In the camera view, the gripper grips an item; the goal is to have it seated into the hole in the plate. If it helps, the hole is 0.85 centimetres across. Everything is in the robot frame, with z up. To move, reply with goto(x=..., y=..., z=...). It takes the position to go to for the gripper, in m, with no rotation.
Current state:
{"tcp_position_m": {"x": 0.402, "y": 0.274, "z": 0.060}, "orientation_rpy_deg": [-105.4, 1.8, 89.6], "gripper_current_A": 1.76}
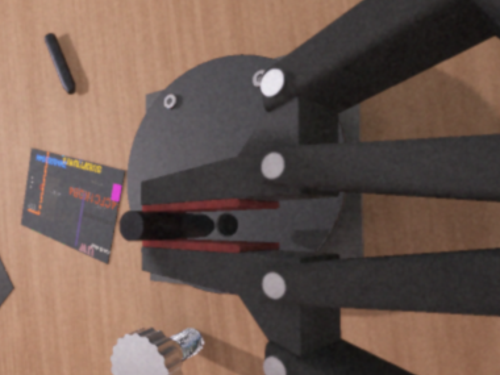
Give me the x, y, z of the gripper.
{"x": 0.402, "y": 0.274, "z": 0.060}
